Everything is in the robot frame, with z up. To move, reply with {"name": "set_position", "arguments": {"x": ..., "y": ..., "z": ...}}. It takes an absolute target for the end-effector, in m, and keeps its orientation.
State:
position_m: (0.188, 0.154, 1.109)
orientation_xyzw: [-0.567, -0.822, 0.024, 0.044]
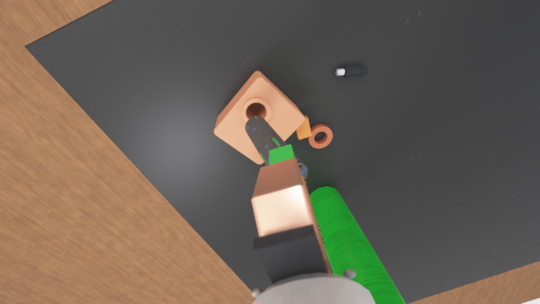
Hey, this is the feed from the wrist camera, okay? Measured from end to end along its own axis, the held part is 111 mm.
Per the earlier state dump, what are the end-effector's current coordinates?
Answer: (0.188, 0.154, 1.109)
